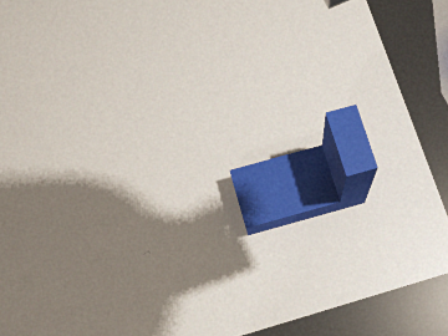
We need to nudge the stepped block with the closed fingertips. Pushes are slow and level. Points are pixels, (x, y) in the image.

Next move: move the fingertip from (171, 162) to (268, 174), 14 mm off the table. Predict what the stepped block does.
It slides along with almost no turn.
